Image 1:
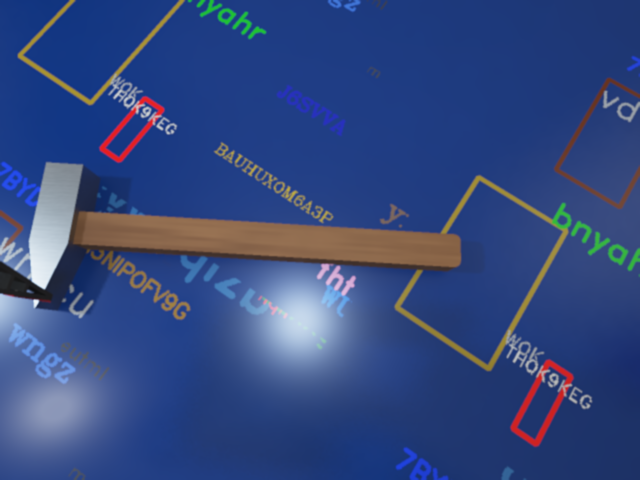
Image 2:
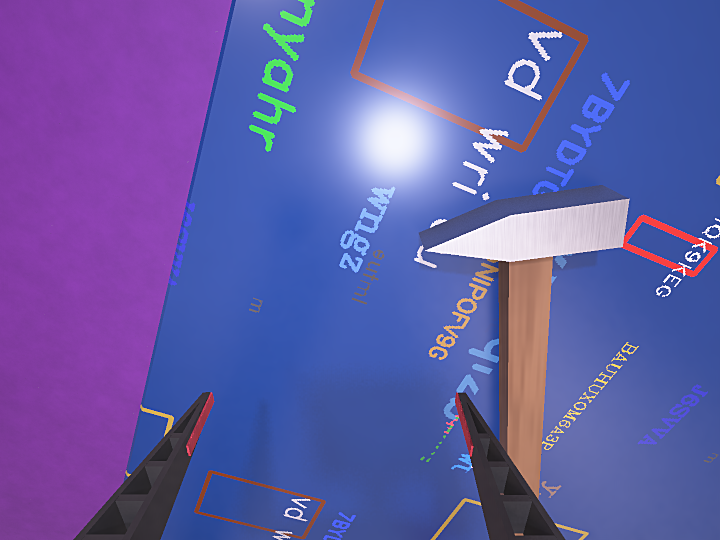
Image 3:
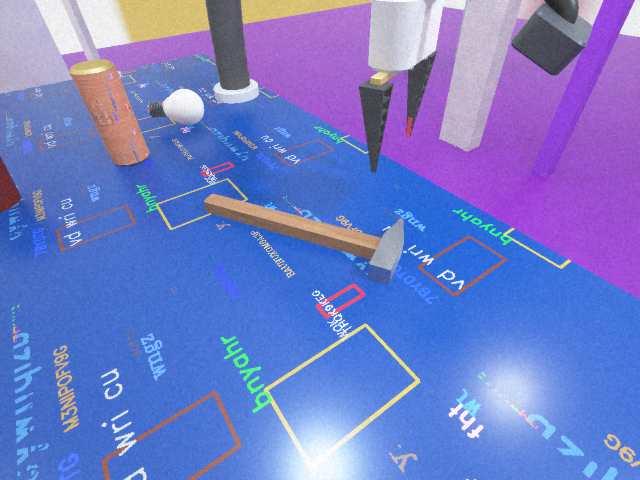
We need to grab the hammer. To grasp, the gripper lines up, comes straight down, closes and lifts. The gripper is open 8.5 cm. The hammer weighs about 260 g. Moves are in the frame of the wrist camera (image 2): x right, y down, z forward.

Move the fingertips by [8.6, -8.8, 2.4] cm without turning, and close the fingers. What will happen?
The fingers miss it, and close on air.

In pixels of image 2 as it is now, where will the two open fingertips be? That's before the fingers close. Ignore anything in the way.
[443, 163] and [652, 162]

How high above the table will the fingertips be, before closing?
0.9 cm

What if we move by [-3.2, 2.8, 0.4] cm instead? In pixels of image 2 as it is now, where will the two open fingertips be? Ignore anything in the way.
[130, 469] and [364, 469]

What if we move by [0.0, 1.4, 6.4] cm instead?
[258, 385] and [426, 386]
